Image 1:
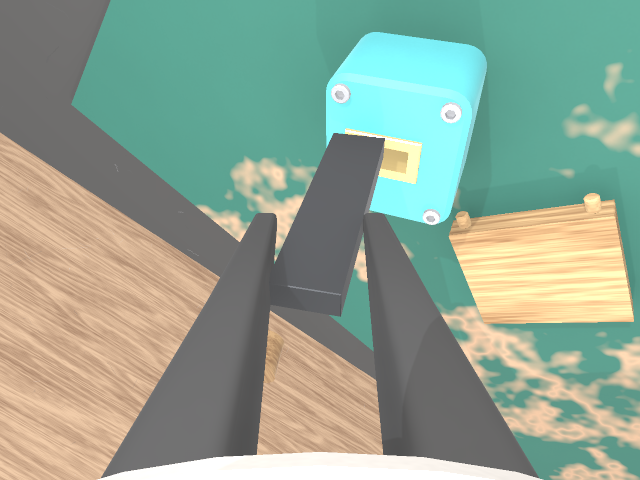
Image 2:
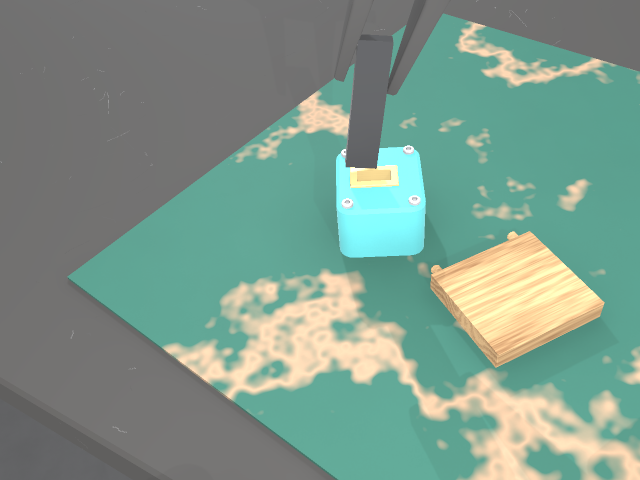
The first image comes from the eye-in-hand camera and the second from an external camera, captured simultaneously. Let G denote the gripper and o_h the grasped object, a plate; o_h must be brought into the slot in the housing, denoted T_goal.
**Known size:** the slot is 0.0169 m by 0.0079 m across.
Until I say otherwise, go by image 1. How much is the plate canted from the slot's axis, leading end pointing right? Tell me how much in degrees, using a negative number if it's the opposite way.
-5
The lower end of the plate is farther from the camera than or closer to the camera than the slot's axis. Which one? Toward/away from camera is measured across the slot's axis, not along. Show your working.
Image 1: leading end at [358, 144], slot at [380, 157]
Image 2: leading end at [360, 164], slot at [374, 175]
Let g be the gap along the axis, d the offset away from image 1's camera, and s the offset to the right in image 1
s ≈ -7.7 mm
In image 1 it looks -0.6 mm out along the axis: 0.61 g + 0.79 d + 0.03 s = -0.6
In image 2 it looks 5.6 mm out along the axis: 0.76 g - 0.61 d - 0.21 s = 5.6
Solving: g = 3.0 mm, d = -2.8 mm
=> Closer
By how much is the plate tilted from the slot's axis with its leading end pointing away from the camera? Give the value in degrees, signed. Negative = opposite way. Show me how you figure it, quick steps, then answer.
Leading end at [358, 144]
50 mm back along its center line: [321, 249]
If it were straight, that would be at [293, 258]
The difference has a component of 19.2 px closer to the camera
At about 2.74 px/mm, that's 19.2 / 2.74 = 7.0 mm
Its tail end leans asin(7.0 / 50) = 8° that way, so its leading end points farther from the camera
=> +8
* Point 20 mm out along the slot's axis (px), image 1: [360, 197]
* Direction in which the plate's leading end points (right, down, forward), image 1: [0.23, -0.61, 0.76]
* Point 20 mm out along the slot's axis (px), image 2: [373, 143]
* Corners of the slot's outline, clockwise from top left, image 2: [356, 171], [390, 169], [391, 179], [357, 181]
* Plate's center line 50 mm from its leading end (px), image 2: [371, 72]
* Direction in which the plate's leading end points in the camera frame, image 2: [-0.06, 0.77, 0.64]
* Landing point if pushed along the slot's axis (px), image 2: [360, 169]
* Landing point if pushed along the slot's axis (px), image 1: [361, 139]
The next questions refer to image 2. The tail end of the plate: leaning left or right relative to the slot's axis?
Right
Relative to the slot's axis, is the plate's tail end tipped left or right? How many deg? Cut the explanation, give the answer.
Right, 8 degrees
